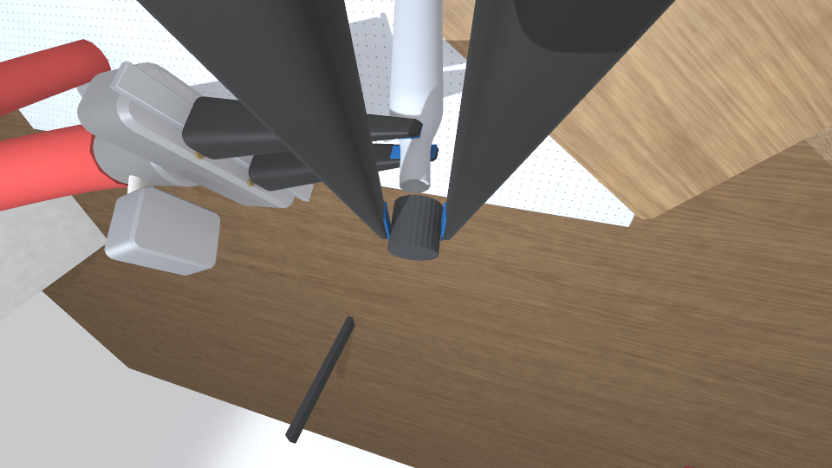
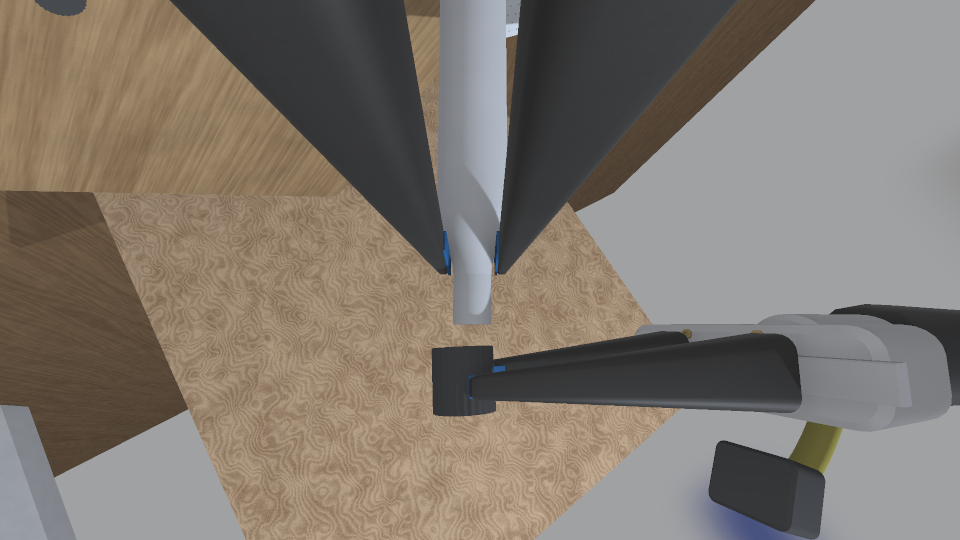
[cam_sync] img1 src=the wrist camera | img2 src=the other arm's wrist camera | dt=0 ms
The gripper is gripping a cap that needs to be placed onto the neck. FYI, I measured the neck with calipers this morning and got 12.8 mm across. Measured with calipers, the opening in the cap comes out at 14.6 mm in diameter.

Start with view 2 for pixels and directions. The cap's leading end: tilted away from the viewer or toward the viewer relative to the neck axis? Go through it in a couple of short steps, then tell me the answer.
Leading end at x=462, y=347
20 mm back along its center line: x=464, y=410
If it were straight, that would be at x=461, y=409
The difference has a component of 1.1 px toward the viewer
At about 0.64 px/mm, that's 1.1 / 0.64 = 1.7 mm
Its tail end leans asin(1.7 / 20) = 5° that way, so its leading end points away from the viewer
Answer: Away

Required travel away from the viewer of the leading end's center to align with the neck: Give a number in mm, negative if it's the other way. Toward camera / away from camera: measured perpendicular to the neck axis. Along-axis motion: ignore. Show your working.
View 2: leading end at x=462, y=347, neck at x=472, y=324
View 1: leading end at x=418, y=205, neck at x=414, y=186
Let g be the gap along the axis, d the offset away from view 2's camera, and s the offset to the right in view 2
s ≈ -3.3 mm
In view 2 it looks 7.5 mm out along the axis: 1.0 g = 7.5
In view 1 it looks 1.8 mm across the axis (right is positive): 0.92 d - 0.39 s = 1.8
Solving: g = 7.5 mm, d = 0.6 mm
Answer: -0.6

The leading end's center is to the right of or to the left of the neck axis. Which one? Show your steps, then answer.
Leading end at x=462, y=347, neck at x=472, y=324
Gap along the axis ≈ 7.5 mm
Pushed straight on, it lands at x=462, y=324
Its miss has a component of 9.8 px to the left
Scale that way ≈ 2.98 px/mm
Offset = 9.8 / 2.98 = 3.3 mm
Answer: Left
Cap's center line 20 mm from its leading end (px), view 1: x=413, y=251
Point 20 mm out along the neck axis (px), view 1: x=413, y=231
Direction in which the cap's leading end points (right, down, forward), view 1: [0.11, -0.93, 0.34]
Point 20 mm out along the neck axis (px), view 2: x=472, y=385
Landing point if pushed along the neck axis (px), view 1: x=418, y=189
